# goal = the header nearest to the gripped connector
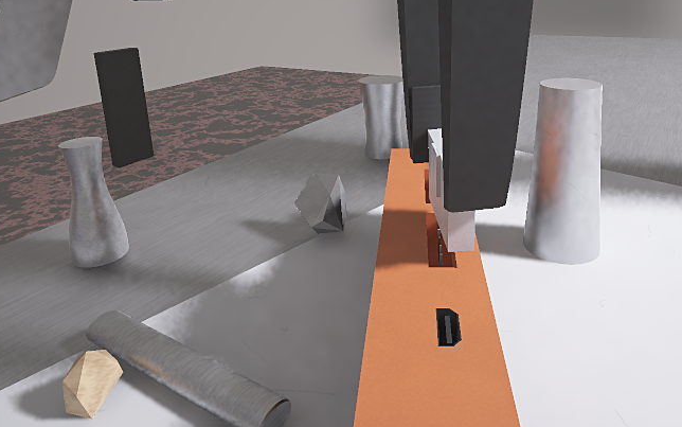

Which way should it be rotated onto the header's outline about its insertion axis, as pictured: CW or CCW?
CW
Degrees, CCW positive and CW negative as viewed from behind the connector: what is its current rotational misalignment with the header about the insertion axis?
7°
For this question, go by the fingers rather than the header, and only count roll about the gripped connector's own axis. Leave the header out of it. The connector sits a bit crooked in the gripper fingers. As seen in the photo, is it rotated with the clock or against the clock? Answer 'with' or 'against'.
with
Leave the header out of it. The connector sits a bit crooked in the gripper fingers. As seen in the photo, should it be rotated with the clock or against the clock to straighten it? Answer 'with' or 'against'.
against
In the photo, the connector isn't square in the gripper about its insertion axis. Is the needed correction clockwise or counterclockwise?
Counterclockwise
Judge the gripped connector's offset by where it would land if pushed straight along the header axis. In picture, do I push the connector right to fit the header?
No
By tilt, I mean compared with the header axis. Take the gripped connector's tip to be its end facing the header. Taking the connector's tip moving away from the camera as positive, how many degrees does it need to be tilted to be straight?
-2°
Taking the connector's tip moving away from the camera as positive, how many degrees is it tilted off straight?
2°
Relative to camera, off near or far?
Far
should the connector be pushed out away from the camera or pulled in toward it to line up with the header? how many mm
pulled in toward the camera, 1.3 mm
